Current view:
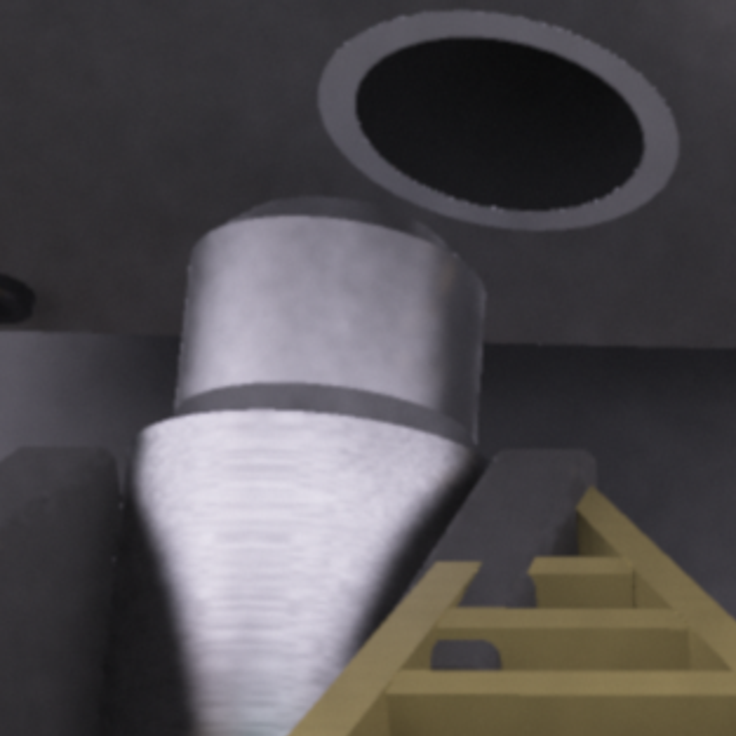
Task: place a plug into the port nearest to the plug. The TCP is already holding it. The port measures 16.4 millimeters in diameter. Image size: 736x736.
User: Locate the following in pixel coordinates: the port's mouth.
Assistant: (502, 129)

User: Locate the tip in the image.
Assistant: (344, 242)

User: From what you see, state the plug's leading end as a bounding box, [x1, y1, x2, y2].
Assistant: [241, 196, 444, 283]

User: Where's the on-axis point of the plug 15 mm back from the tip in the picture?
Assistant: (323, 493)

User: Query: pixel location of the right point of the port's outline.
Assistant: (642, 158)

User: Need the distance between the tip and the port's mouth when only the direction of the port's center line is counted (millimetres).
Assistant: 7

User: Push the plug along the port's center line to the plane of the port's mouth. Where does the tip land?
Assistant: (359, 138)

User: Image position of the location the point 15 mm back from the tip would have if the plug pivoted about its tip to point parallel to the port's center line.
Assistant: (309, 480)

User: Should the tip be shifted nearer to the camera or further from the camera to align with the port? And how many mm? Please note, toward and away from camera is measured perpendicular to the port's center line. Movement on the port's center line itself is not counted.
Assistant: 4 mm nearer

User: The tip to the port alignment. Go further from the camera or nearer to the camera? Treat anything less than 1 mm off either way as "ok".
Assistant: nearer

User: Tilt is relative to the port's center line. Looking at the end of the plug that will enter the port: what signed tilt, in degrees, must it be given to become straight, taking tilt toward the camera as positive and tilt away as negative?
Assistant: -7°

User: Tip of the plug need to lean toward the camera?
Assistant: No

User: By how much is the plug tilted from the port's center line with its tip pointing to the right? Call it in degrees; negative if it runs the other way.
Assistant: -3

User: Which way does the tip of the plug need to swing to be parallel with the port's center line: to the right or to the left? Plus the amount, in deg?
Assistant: 3 deg right
